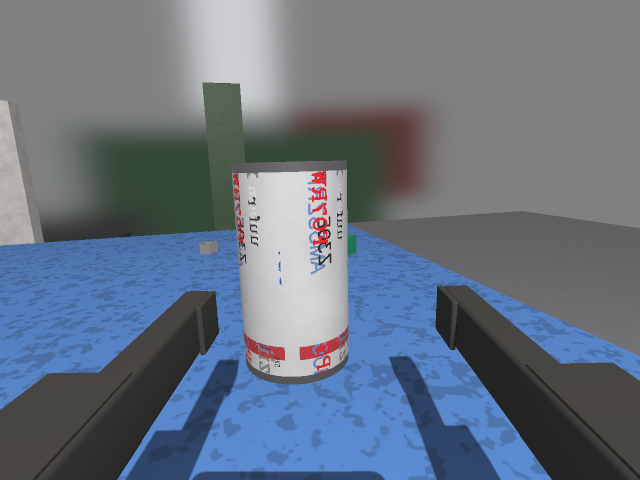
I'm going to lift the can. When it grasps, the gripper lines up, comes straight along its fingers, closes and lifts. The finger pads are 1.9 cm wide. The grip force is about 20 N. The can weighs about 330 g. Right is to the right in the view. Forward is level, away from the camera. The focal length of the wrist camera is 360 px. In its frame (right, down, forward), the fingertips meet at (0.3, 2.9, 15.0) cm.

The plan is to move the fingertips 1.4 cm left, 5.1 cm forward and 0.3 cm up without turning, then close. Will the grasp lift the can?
No
